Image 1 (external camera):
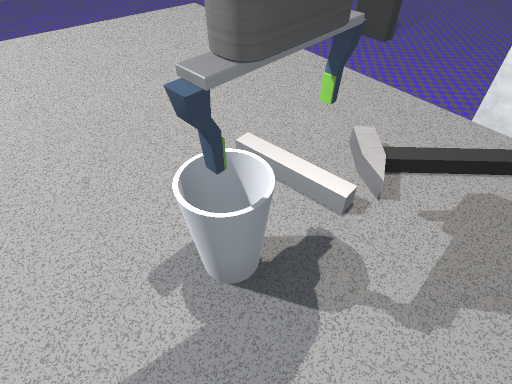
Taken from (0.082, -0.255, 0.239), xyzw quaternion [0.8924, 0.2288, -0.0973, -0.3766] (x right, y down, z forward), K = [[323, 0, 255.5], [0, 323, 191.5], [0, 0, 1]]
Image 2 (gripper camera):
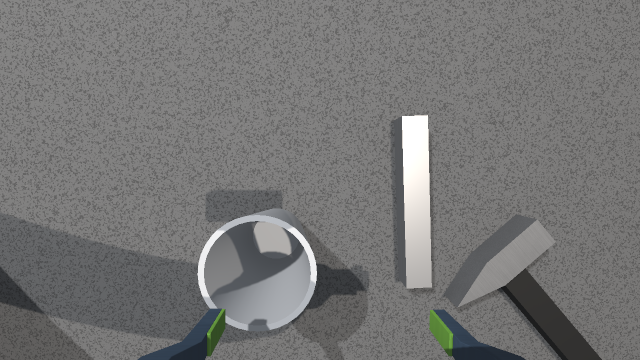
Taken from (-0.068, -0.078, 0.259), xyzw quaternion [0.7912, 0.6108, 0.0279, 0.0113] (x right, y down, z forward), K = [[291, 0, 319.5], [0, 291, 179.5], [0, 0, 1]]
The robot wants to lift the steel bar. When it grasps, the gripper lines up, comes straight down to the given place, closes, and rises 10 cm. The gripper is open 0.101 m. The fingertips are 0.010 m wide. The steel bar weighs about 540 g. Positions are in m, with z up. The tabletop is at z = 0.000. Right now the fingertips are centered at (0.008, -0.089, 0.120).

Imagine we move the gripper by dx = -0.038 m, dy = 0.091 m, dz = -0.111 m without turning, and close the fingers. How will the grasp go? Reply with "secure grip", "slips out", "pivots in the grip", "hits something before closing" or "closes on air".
secure grip
